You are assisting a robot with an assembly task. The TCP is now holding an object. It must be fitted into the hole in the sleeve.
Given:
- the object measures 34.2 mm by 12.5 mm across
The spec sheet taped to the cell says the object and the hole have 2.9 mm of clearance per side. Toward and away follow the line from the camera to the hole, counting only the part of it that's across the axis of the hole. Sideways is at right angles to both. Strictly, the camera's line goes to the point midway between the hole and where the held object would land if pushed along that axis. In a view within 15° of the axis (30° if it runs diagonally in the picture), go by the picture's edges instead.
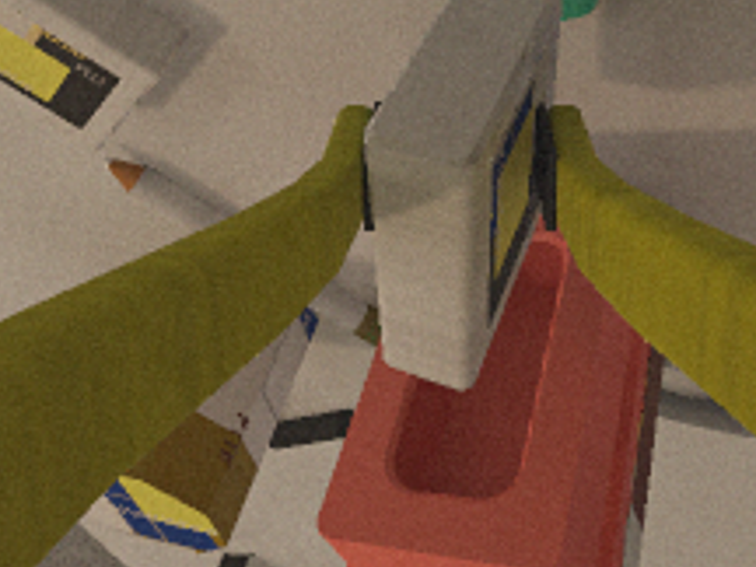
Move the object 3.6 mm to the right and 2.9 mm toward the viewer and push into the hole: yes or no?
No. That move goes the wrong way. Swing the object's back end 16 deg to the left and 8 deg away from the viewer, pivoting on its leading end. Twist it 5 deg anticlockwise, as seen from its back end. Shift the object 3.6 mm to the left and 2.9 mm toward the viewer. Then guide it straight in.
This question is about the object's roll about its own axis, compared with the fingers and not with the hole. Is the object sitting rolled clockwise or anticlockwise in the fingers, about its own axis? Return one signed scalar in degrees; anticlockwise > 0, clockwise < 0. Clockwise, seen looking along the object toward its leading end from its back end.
-21
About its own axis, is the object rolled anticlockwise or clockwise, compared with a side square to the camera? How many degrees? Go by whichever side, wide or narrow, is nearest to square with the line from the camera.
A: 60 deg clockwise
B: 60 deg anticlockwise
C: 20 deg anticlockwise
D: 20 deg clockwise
D
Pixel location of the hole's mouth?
[481, 351]
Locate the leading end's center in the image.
[470, 275]
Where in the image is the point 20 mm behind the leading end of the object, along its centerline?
[471, 179]
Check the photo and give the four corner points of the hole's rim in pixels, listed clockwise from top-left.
[459, 235], [567, 237], [510, 499], [381, 483]
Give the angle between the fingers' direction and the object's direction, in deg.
64 deg
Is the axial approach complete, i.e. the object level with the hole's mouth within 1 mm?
No
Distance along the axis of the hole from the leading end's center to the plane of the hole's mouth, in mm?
11.9 mm
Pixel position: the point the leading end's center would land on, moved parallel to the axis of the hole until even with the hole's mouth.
[495, 323]
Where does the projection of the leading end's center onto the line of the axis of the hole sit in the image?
[455, 303]
